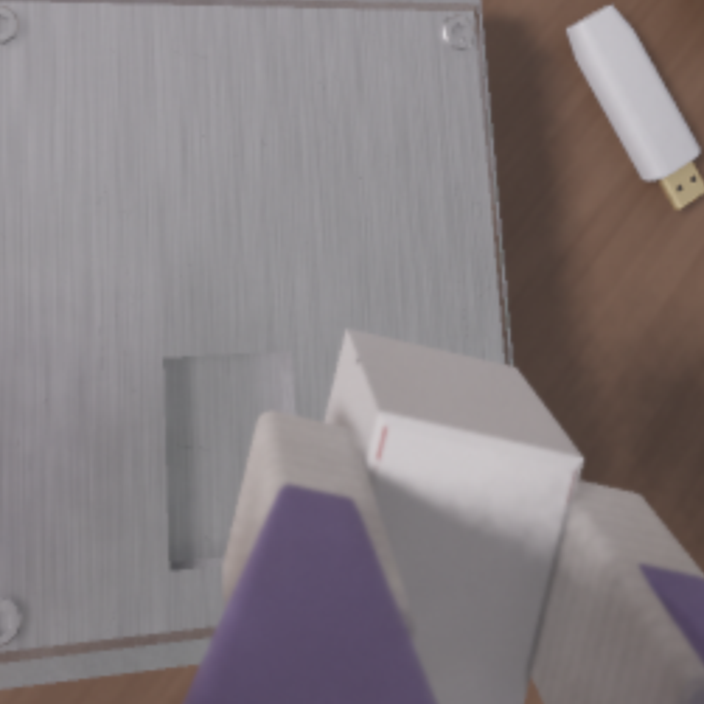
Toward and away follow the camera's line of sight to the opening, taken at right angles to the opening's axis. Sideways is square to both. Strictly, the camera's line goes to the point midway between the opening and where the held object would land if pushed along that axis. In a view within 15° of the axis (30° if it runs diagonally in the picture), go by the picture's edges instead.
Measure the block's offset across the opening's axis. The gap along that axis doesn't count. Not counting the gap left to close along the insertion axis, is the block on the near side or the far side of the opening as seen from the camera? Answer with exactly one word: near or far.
far
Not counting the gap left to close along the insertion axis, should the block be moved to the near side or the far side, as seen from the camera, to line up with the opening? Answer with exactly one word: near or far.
near
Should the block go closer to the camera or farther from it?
Closer
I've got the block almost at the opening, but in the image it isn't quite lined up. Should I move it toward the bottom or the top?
bottom
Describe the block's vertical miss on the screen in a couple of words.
Too far up
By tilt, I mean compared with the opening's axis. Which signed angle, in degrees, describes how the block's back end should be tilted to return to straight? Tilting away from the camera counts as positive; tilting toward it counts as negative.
+10°
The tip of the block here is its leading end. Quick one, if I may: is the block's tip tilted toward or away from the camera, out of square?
Away
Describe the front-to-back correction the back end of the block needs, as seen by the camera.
Leaning away from the camera
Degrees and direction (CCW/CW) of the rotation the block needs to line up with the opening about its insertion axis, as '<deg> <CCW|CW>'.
13 CCW
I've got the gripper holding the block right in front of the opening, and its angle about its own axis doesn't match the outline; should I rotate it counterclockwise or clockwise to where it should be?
Rotate it 13° counterclockwise.
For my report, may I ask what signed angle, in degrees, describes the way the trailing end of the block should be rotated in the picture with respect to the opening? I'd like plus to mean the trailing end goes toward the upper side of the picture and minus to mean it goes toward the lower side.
+20°
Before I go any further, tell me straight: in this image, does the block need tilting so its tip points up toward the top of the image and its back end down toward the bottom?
No
